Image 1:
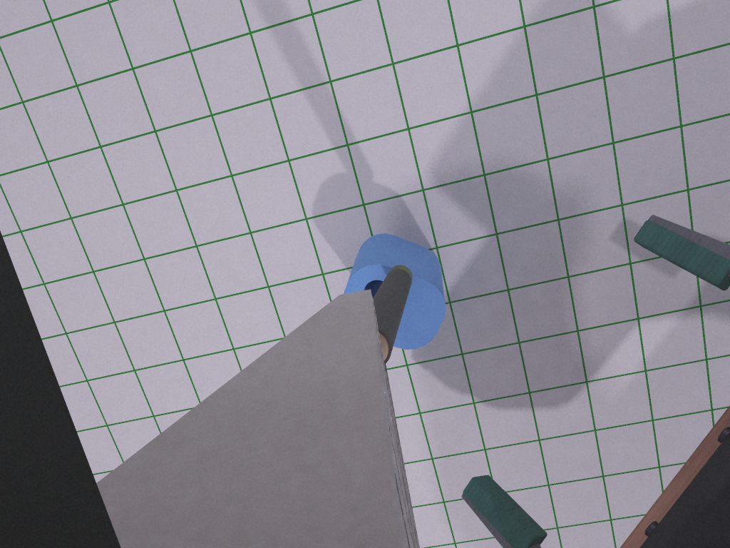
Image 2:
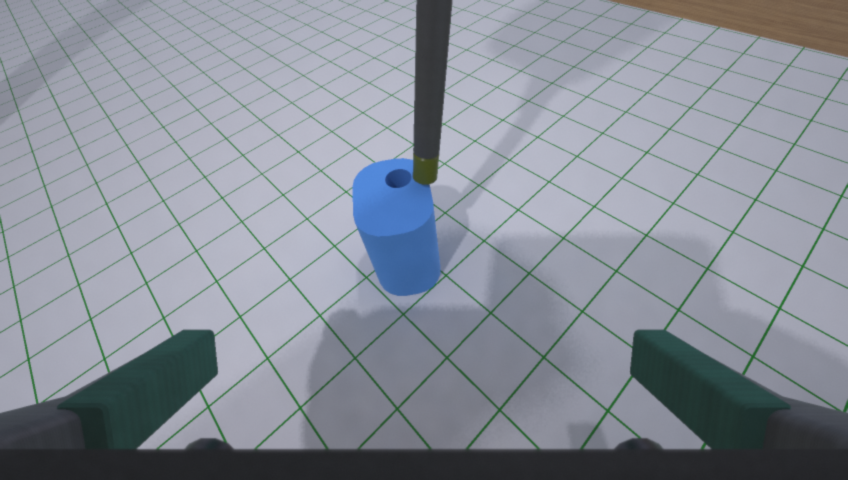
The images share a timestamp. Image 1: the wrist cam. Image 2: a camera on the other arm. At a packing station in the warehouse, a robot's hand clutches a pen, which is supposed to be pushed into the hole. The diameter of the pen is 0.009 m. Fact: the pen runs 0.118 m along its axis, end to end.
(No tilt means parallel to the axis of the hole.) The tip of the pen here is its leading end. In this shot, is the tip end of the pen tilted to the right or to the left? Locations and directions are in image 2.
It's tilted to the left.
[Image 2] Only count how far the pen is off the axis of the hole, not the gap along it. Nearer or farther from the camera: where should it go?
farther
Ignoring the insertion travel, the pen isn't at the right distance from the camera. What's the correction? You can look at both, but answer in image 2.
Move it farther from the camera.
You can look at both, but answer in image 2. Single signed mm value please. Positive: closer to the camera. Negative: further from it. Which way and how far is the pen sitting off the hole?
5.3
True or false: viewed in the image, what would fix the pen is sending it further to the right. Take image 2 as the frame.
False
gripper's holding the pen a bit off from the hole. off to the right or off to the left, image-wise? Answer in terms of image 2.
to the right
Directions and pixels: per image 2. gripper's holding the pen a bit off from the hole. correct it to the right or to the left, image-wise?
to the left
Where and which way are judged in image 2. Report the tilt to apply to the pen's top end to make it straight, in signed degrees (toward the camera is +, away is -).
+6°
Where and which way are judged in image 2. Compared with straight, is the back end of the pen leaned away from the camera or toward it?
Away from the camera
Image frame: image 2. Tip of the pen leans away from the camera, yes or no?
No
